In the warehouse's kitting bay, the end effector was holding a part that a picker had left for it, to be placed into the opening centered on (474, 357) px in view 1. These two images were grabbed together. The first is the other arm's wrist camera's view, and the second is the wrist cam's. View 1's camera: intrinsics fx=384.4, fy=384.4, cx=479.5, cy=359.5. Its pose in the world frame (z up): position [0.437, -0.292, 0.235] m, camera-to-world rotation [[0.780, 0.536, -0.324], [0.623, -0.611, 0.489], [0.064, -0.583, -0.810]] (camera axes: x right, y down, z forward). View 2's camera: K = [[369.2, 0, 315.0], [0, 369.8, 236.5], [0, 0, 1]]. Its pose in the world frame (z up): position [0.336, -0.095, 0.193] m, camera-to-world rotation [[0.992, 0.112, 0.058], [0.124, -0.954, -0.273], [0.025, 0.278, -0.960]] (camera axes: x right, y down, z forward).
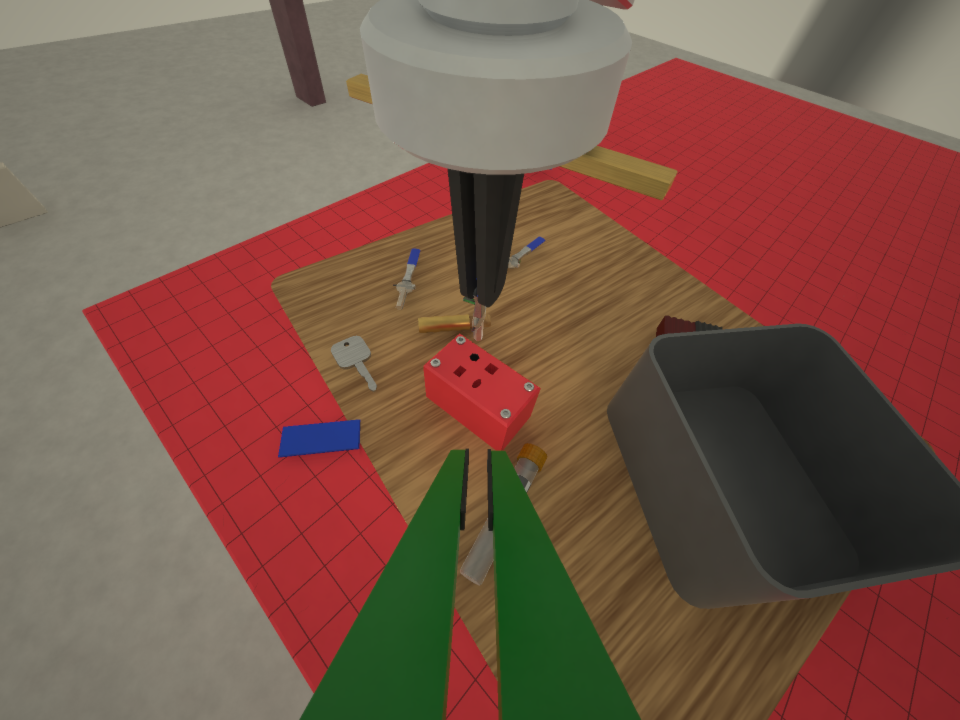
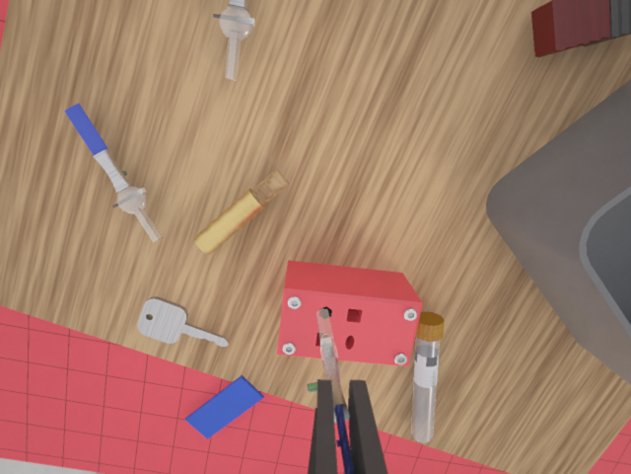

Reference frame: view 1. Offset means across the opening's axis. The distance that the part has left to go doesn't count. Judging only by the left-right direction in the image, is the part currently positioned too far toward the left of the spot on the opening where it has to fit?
No
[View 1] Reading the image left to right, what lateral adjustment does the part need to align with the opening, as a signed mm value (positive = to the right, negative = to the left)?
-1.1 mm
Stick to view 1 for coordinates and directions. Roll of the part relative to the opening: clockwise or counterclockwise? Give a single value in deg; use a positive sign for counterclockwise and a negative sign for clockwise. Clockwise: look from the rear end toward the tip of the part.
18
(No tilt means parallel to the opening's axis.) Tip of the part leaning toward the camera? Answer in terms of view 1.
No
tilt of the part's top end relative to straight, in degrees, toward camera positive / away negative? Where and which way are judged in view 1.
+11°
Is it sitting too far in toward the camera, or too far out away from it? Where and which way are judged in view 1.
Too far out away from it
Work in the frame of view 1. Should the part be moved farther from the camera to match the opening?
No
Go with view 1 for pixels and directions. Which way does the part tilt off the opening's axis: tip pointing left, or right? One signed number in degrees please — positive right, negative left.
1
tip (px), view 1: x=478, y=337
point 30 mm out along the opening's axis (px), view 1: x=477, y=326
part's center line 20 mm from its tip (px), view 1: x=478, y=320
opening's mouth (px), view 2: x=325, y=312
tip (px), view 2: x=322, y=313
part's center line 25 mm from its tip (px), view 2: x=329, y=356
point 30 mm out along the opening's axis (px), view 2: x=329, y=349
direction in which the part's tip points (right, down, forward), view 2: [-0.09, -0.44, 0.89]
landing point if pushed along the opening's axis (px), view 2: x=321, y=300
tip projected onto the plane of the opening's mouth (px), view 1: x=476, y=349
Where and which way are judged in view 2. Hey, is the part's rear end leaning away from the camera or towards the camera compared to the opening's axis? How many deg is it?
away, 10 degrees
